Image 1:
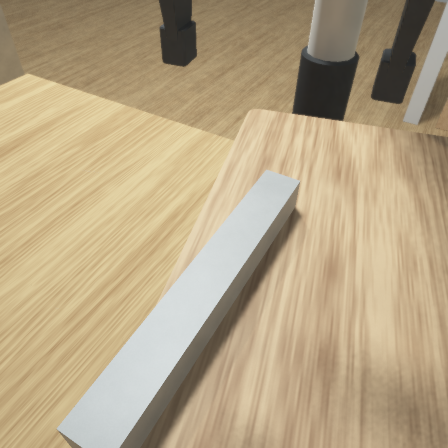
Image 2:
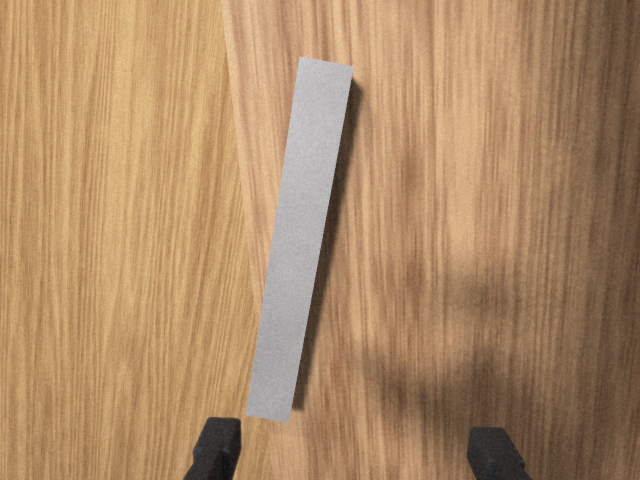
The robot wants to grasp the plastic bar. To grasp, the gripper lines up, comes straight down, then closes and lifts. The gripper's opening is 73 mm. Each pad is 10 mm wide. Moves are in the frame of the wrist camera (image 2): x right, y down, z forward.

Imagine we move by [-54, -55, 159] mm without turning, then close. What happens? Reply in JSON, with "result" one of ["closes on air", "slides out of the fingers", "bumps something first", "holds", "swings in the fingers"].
{"result": "bumps something first"}

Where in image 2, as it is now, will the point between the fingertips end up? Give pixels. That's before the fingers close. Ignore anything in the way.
[260, 252]

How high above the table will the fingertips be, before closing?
19 mm

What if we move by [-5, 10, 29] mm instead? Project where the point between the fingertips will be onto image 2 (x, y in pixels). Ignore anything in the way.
[335, 427]

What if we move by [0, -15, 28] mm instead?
[347, 364]

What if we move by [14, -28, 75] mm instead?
[367, 310]

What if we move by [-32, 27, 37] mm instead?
[270, 458]
